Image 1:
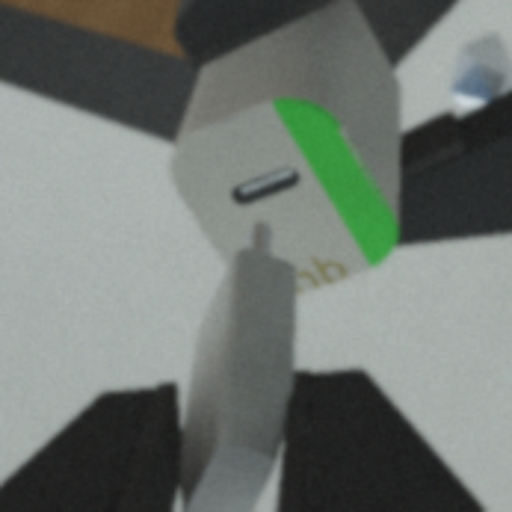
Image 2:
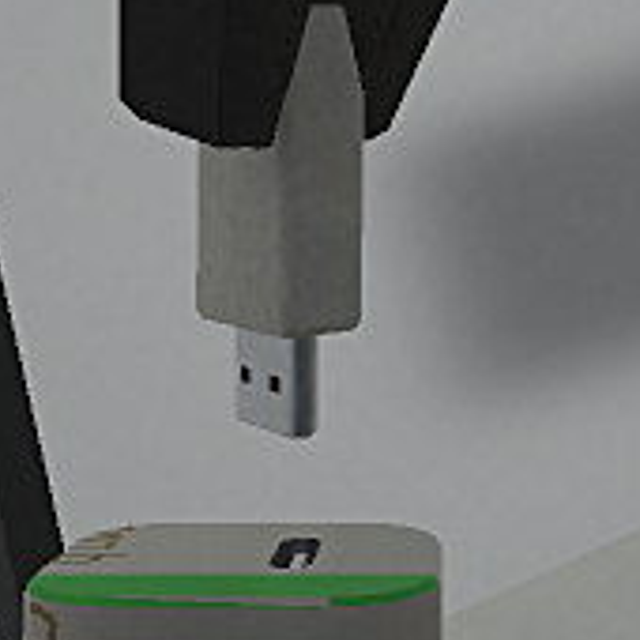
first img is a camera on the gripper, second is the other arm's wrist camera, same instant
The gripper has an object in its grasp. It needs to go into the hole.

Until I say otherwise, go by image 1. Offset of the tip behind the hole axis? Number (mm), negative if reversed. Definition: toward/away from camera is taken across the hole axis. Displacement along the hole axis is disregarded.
2
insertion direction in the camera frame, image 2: [0.00, 0.99, -0.14]
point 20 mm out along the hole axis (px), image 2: [301, 247]
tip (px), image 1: [252, 251]
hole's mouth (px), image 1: [265, 186]
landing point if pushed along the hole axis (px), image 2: [273, 548]
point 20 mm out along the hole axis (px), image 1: [235, 325]

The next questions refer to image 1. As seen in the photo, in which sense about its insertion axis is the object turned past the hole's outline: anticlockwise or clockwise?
anticlockwise

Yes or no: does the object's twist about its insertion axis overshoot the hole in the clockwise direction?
No

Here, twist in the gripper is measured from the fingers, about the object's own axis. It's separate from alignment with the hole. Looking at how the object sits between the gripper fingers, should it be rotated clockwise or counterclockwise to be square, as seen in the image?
Counterclockwise

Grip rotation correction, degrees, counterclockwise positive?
+28°

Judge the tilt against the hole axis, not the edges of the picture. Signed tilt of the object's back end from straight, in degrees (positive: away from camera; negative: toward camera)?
-4°
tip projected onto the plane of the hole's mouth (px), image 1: [262, 201]
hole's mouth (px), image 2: [296, 552]
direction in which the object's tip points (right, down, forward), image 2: [-0.01, 1.00, -0.04]
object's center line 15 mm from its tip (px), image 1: [241, 361]
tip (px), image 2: [275, 426]
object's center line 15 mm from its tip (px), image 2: [278, 204]
